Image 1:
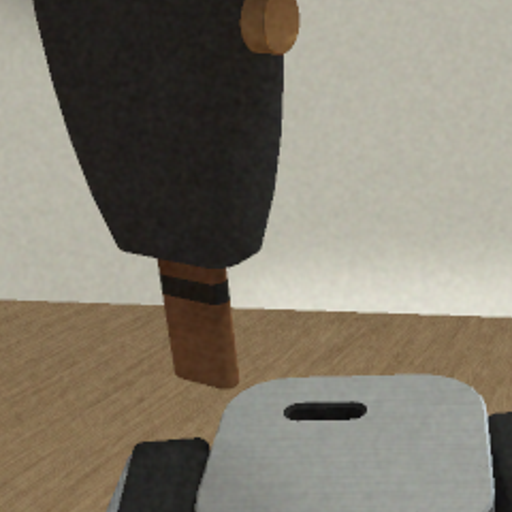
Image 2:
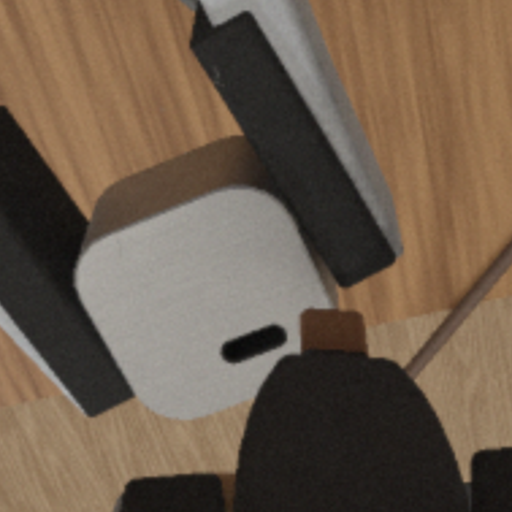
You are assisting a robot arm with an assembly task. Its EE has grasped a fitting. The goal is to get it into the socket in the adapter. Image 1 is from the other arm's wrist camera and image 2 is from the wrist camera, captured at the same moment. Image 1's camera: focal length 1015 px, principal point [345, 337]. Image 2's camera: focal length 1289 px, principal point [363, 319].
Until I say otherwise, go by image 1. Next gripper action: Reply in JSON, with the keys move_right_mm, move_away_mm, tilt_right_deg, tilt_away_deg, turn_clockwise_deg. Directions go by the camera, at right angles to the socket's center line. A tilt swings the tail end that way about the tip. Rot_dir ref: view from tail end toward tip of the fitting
{"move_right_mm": 11.4, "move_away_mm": 0.2, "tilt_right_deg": -1, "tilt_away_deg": -2, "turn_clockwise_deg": -27}
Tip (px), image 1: [207, 378]
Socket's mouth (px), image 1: [325, 411]
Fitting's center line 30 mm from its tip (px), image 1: [165, 73]
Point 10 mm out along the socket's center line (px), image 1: [316, 325]
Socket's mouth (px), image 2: [253, 344]
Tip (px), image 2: [331, 317]
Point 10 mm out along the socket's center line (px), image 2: [252, 386]
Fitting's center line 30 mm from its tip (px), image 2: [345, 473]
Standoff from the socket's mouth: 6 mm
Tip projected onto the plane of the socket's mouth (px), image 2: [329, 295]
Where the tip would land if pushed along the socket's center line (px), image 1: [214, 426]
